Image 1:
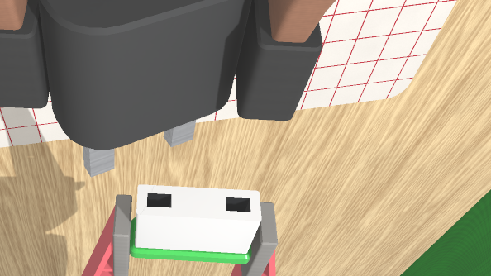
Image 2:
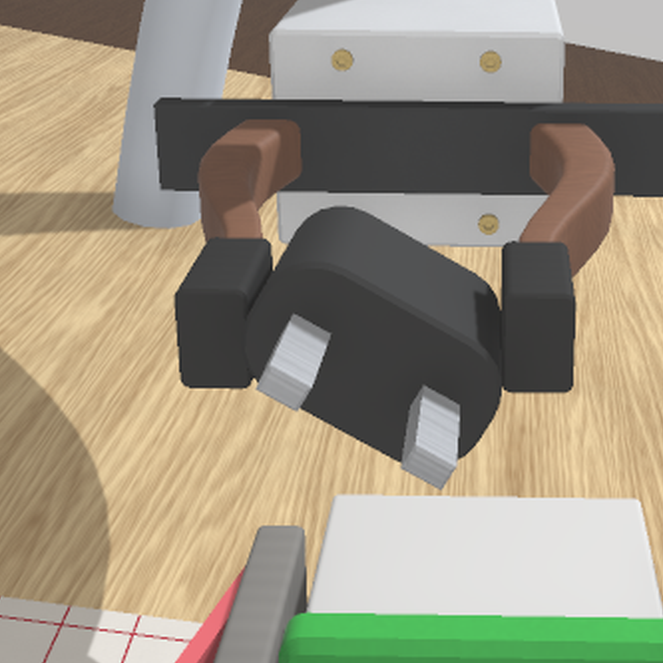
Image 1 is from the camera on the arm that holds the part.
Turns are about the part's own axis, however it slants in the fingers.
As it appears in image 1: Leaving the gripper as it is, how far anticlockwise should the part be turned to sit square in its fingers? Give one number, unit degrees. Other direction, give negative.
-30
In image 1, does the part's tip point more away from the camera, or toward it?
away
